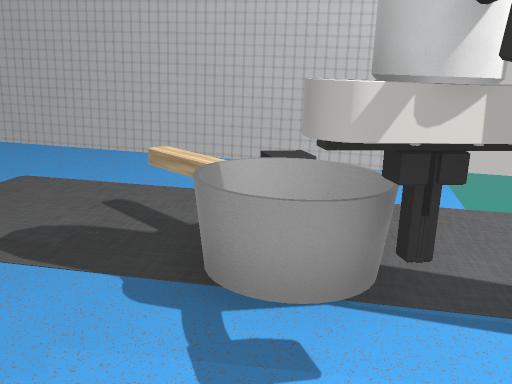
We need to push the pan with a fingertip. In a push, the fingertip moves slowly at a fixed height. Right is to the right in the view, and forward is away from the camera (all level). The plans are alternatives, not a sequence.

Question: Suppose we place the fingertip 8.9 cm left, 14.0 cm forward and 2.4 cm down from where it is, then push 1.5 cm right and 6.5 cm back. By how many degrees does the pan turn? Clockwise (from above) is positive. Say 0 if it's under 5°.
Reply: 0

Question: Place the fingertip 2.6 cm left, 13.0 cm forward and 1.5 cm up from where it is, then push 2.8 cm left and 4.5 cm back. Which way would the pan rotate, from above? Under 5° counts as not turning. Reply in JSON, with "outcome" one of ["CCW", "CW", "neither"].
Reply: {"outcome": "neither"}

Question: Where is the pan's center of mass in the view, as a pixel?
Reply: (284, 228)

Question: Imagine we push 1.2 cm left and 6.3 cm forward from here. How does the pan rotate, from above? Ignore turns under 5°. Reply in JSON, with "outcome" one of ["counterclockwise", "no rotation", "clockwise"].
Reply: {"outcome": "counterclockwise"}

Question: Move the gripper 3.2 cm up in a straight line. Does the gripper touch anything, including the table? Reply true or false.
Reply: false

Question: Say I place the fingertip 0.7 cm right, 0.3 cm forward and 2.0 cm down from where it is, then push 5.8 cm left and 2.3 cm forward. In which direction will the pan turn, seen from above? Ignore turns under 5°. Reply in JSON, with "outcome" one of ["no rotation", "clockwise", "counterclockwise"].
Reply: {"outcome": "clockwise"}

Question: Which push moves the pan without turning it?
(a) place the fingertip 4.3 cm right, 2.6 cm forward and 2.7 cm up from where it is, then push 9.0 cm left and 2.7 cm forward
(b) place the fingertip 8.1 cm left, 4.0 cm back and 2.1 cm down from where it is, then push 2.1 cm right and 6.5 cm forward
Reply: (a)

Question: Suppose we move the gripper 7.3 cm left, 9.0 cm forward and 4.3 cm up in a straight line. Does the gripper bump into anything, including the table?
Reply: Yes.

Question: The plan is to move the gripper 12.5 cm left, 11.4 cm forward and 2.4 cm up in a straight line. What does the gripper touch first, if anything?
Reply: The pan
